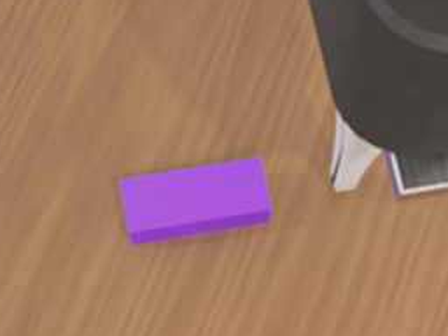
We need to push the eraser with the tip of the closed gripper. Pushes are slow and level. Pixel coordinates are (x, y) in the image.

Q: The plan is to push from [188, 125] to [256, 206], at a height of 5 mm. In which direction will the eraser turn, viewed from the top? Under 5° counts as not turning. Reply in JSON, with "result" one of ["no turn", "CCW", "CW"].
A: {"result": "CW"}
